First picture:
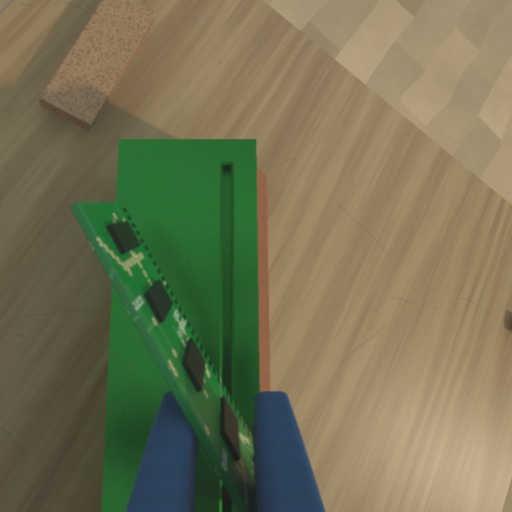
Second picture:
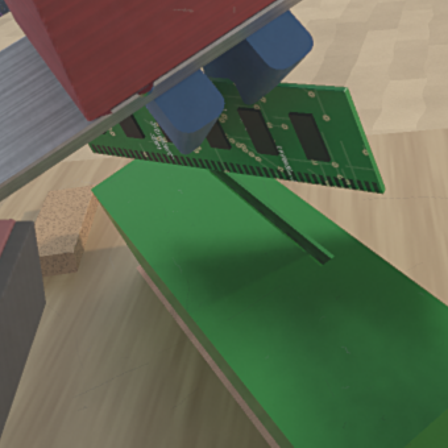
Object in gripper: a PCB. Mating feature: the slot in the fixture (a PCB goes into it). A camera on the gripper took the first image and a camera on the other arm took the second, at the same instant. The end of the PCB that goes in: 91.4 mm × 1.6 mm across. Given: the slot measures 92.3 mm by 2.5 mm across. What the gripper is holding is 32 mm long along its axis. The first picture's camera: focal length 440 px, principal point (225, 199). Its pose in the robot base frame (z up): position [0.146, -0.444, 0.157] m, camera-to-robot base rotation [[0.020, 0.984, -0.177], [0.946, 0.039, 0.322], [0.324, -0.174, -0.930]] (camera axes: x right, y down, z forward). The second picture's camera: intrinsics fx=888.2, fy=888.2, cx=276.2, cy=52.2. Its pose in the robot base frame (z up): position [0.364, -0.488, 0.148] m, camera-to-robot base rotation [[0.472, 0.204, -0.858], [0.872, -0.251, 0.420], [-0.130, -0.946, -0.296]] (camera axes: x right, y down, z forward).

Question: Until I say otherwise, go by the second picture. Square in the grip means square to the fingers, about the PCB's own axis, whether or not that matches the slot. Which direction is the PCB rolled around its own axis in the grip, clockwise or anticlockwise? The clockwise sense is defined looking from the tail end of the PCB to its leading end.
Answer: anticlockwise
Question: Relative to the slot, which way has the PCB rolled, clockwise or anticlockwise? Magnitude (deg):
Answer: 29° anticlockwise
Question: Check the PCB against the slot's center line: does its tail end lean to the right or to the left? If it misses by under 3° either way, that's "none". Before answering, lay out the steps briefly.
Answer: Leading end at (224, 169)
10 mm back along its center line: (210, 142)
If it were straight, that would be at (207, 139)
The difference has a component of 1.4 px to the right
At about 4.01 px/mm, that's 1.4 / 4.01 = 0.3 mm
Its tail end leans asin(0.3 / 10) = 2° that way, so its leading end points to the left
=> none
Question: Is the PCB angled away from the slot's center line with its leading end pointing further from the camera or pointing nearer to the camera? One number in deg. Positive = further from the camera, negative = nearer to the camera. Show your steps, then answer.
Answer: Leading end at (224, 169)
10 mm back along its center line: (210, 142)
If it were straight, that would be at (207, 139)
The difference has a component of 3.1 px nearer to the camera
At about 1.82 px/mm, that's 3.1 / 1.82 = 1.7 mm
Its tail end leans asin(1.7 / 10) = 10° that way, so its leading end points further from the camera
=> 10
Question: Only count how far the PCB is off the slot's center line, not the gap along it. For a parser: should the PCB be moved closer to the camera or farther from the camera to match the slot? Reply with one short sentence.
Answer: It should be moved farther from the camera.
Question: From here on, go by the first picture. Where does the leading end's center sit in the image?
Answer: (215, 375)
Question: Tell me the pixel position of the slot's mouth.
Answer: (226, 332)
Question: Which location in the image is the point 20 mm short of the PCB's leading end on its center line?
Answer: (212, 416)
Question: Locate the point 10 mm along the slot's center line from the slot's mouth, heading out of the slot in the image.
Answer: (227, 337)
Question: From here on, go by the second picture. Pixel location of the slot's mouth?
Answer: (241, 190)
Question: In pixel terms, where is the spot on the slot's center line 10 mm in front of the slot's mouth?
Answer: (225, 162)
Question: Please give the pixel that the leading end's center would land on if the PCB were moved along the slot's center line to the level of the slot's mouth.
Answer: (245, 207)
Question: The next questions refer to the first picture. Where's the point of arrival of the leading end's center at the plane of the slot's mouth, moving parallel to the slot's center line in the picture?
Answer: (216, 364)
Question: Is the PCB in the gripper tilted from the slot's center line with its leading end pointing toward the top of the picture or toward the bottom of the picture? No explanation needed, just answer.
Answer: up
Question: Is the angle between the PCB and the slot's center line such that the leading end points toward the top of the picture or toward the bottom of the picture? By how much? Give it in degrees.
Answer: 10° up
